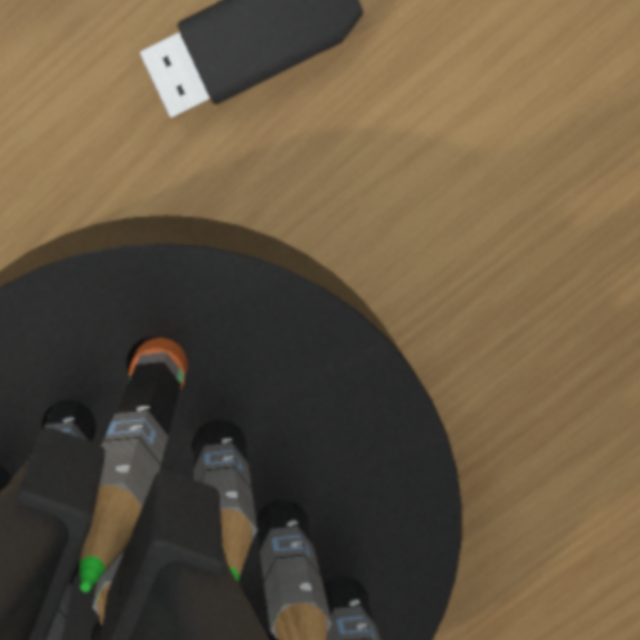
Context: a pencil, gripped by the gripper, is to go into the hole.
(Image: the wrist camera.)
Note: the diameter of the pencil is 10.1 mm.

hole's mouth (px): (153, 363)
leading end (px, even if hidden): (161, 362)
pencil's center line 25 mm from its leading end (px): (148, 401)
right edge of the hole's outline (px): (181, 366)
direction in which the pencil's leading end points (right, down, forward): [0.08, -0.29, 0.95]
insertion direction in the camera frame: [0.01, -0.30, 0.95]
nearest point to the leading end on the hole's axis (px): (153, 365)
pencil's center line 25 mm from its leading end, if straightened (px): (157, 402)
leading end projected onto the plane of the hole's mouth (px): (161, 361)
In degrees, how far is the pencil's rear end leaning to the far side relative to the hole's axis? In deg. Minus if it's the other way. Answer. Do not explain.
0
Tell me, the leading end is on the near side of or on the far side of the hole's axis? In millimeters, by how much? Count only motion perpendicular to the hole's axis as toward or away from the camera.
1 mm to the near side
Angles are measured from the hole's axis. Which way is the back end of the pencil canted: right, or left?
It's canted left.
